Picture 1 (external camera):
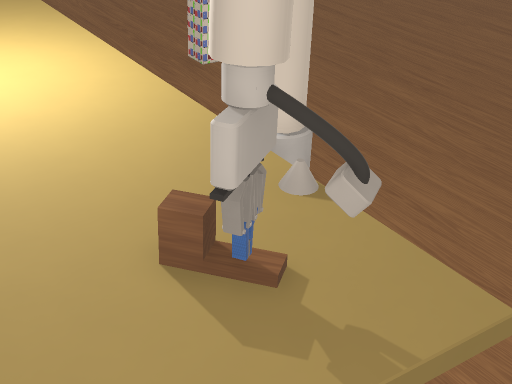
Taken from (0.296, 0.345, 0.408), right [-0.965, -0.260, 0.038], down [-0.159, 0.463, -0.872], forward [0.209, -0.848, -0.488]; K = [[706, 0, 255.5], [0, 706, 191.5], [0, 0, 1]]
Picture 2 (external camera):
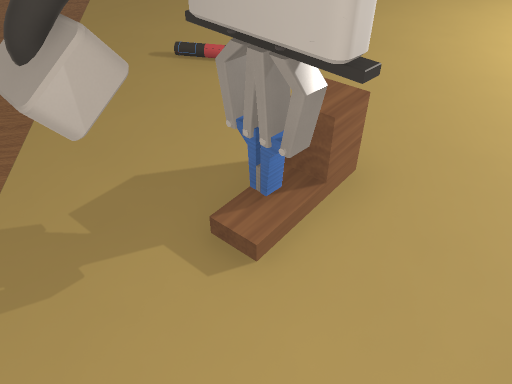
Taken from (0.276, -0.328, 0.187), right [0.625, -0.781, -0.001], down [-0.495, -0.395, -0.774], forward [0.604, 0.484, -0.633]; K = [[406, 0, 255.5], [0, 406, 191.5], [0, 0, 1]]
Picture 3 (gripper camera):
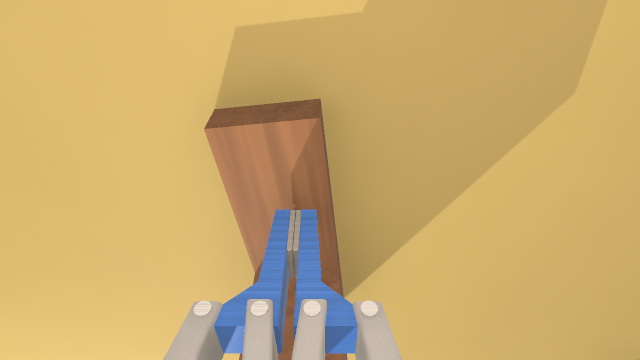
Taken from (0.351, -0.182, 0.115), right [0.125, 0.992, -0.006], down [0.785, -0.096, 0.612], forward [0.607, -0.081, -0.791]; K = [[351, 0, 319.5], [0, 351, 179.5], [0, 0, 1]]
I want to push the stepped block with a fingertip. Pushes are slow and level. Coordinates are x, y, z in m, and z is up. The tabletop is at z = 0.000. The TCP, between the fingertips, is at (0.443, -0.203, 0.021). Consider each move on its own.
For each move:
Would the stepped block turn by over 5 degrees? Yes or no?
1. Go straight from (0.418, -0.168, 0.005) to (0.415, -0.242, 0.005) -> Yes
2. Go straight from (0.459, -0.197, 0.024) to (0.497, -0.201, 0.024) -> Yes
